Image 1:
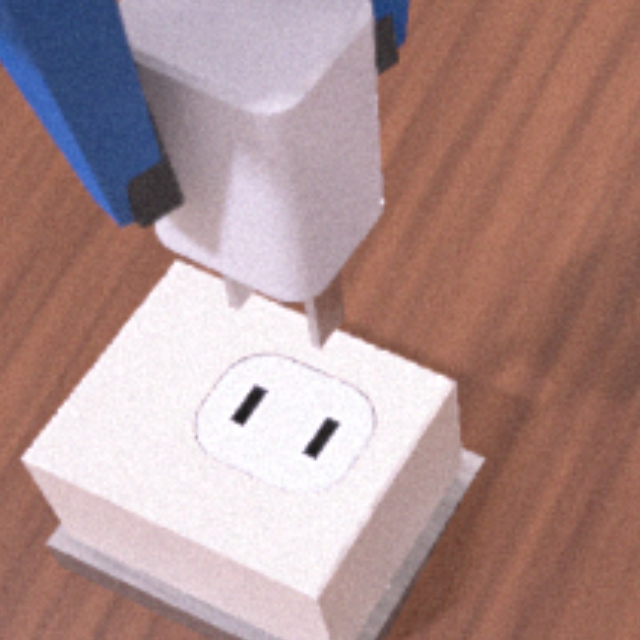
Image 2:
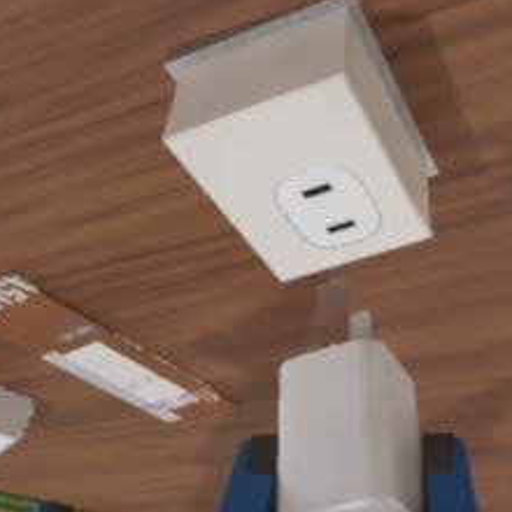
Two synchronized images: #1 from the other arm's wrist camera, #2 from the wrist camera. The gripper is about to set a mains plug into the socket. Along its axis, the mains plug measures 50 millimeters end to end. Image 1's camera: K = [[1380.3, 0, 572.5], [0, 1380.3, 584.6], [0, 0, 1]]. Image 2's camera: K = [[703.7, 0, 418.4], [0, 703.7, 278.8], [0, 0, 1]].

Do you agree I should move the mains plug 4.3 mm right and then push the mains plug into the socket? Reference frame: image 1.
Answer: No. That move goes the wrong way. Tilt the mains plug's back end 3 degrees left, pivoting on its leading end. Shift the mains plug 4.3 mm left. Then guide it straight in.
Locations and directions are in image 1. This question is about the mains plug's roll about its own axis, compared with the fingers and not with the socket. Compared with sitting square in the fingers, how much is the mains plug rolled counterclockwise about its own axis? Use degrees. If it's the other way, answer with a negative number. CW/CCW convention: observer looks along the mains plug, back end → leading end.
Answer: 21
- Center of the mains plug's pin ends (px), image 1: (287, 313)
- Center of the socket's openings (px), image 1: (285, 421)
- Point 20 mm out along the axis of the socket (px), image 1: (262, 343)
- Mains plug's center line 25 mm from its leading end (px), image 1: (266, 183)
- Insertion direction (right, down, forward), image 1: [-0.03, 0.43, 0.90]
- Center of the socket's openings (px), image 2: (329, 209)
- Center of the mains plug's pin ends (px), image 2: (345, 298)
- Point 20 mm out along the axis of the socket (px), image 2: (327, 274)
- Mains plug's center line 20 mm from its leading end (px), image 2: (349, 380)
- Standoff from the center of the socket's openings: 25.3 mm
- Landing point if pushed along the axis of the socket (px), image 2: (346, 214)
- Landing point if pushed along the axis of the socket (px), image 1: (313, 415)
